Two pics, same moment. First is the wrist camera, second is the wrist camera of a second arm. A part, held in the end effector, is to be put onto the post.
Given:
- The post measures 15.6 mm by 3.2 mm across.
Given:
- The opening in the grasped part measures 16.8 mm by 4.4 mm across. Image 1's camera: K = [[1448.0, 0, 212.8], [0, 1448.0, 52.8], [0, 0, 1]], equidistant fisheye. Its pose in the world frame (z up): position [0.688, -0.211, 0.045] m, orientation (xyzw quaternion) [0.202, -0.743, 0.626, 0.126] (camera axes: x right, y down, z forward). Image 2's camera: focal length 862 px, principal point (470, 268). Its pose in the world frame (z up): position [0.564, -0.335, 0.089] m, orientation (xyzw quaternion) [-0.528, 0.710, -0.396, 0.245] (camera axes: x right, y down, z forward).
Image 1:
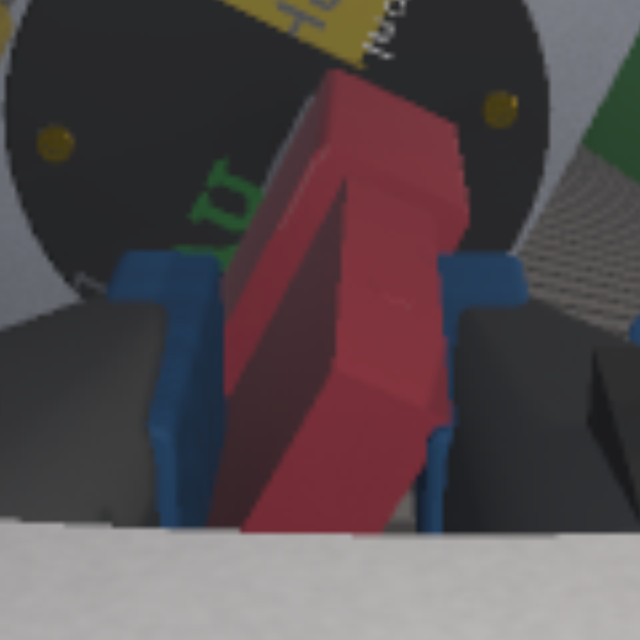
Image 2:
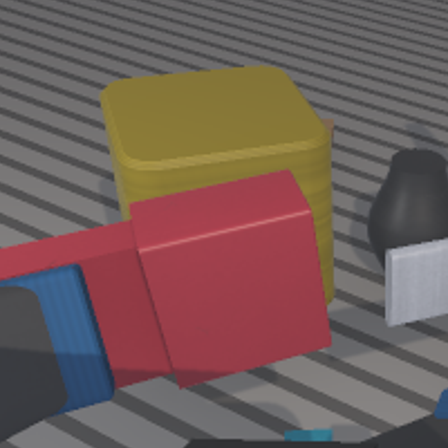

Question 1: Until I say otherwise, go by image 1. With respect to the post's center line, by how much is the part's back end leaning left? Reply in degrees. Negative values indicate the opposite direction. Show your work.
Leading end at (336, 208)
50 mm back along its center line: (313, 463)
If it were straight, that would be at (363, 419)
The difference has a component of 53.2 px left
At about 14.59 px/mm, that's 53.2 / 14.59 = 3.6 mm
Its back end leans asin(3.6 / 50) = 4° that way, so its leading end points right
=> 4

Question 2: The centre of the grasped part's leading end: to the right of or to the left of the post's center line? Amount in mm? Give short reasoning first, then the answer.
Leading end at (336, 208), post at (300, 244)
Gap along the axis ≈ 13.0 mm
Pushed straight on, it lands at (331, 174)
Its miss has a component of 36.4 px right
Scale that way ≈ 9.07 px/mm
Offset = 36.4 / 9.07 = 4.0 mm
=> 4.0 mm right

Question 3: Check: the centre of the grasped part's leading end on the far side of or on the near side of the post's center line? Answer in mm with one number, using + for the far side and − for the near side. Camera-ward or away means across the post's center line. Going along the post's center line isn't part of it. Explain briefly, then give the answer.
Image 1: leading end at (336, 208), post at (300, 244)
Image 2: leading end at (311, 258), post at (388, 289)
Let g be the gap along the axis, d the offset away from image 1's camera, and s the offset to the right in image 1
s ≈ 4.0 mm
In image 1 it looks -3.4 mm out along the axis: 0.31 g + 0.95 d - 0.04 s = -3.4
In image 2 it looks 11.0 mm out along the axis: 0.96 g + 0.03 d - 0.29 s = 11.0
Solving: g = 12.9 mm, d = -7.6 mm
=> -7.6

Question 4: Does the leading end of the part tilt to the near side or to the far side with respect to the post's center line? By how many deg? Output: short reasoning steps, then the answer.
If it were straight, the part would be seen about 17° from end-on
It's seen about 21° from end-on
Its back end leans 21 - 17 = 4° to the far side, so its leading end points to the near side
=> 4° to the near side

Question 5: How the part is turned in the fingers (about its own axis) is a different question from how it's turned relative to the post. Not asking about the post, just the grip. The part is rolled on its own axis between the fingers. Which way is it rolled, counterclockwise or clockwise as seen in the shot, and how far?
Clockwise, 26°

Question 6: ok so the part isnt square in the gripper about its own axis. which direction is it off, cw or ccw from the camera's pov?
cw

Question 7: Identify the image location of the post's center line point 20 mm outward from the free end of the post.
(303, 308)

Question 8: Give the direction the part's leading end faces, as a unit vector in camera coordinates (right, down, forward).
[0.11, -0.25, 0.96]

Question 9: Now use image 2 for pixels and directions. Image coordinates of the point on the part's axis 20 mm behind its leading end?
(183, 290)

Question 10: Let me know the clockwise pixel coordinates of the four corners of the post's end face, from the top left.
(385, 247), (392, 257), (390, 329), (384, 319)

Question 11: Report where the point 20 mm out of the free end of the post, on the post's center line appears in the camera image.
(272, 313)

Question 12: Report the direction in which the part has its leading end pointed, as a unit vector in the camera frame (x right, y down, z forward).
[0.92, -0.25, 0.31]

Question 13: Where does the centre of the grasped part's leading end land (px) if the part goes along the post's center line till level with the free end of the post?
(387, 244)
